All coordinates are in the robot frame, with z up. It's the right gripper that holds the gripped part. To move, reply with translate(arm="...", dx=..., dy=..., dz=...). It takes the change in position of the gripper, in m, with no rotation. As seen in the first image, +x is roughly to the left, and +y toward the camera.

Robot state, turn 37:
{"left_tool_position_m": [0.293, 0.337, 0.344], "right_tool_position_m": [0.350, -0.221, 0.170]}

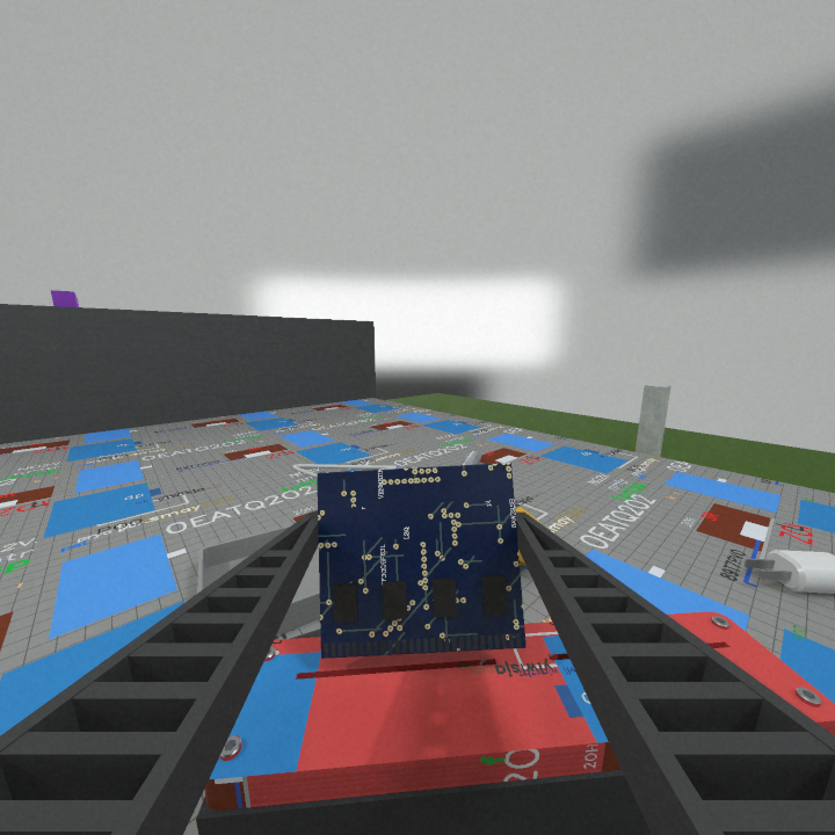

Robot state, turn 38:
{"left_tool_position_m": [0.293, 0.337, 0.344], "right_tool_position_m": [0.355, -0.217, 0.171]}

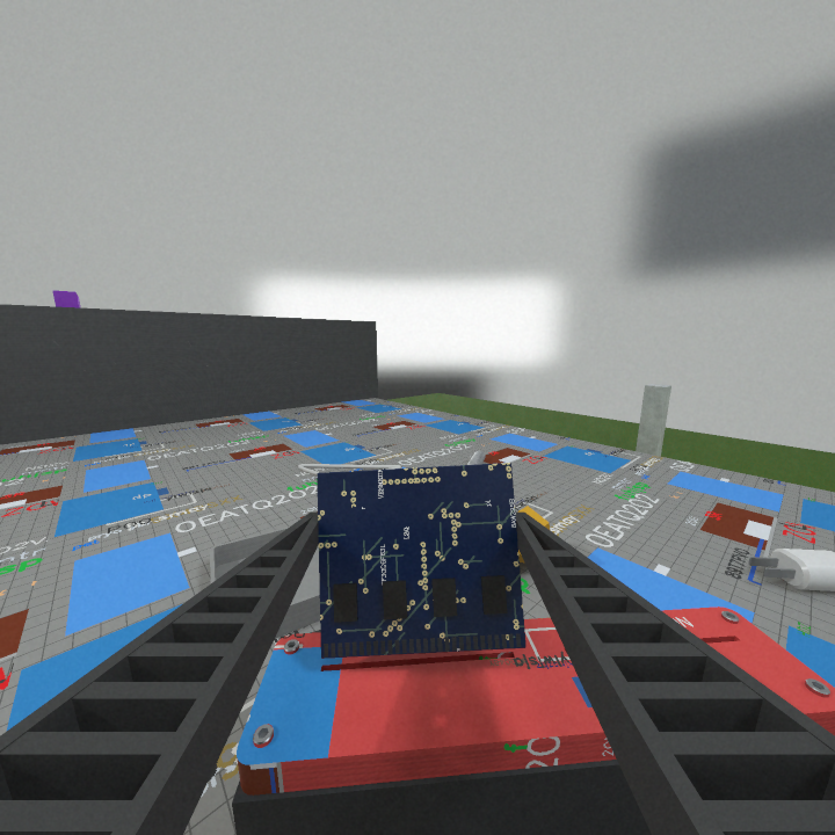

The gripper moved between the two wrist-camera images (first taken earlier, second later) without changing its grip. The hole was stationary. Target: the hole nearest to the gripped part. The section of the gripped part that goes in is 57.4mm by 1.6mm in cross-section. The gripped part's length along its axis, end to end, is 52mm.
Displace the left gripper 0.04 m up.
translate(arm="left", dx=0.000, dy=0.000, dz=0.040)
